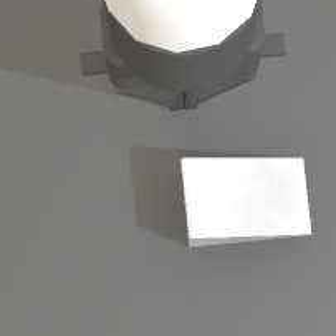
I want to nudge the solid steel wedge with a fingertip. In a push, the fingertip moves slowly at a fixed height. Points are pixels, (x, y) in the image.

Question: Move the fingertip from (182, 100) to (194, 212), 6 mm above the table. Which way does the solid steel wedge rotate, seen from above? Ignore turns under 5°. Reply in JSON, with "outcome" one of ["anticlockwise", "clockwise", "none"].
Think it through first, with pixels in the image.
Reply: In the image, it goes mostly down.
The center of mass is at (229, 201).
The push's line passes left of the center of mass.
Pushing down, left of the center of mass, turns it counterclockwise.
Answer: {"outcome": "anticlockwise"}
